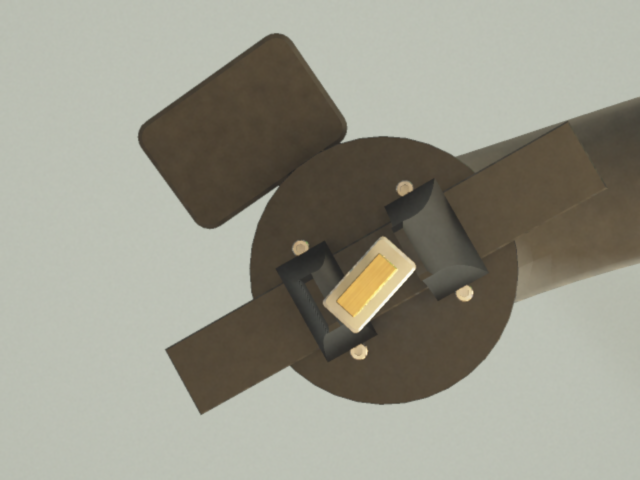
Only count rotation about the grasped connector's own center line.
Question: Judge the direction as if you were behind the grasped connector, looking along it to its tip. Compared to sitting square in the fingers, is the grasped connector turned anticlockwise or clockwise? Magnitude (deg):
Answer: 19° clockwise

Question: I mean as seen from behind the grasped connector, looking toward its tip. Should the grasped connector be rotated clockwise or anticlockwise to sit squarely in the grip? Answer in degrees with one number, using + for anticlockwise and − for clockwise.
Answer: 19

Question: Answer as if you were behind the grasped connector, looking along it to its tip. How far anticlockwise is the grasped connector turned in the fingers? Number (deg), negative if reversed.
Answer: -19
